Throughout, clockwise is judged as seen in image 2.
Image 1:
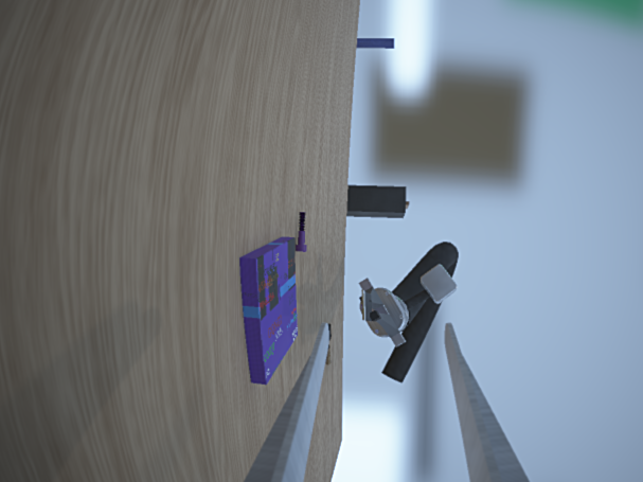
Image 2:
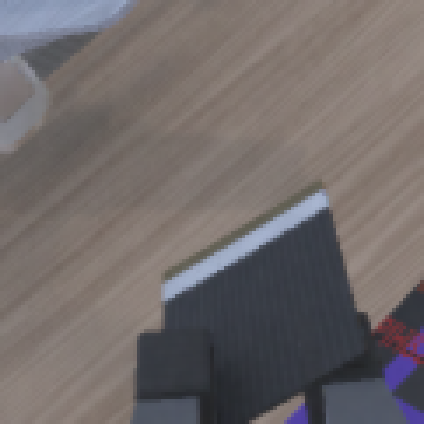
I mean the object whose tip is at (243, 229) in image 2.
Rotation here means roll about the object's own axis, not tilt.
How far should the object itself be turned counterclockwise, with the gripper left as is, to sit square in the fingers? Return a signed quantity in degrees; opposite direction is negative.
-28
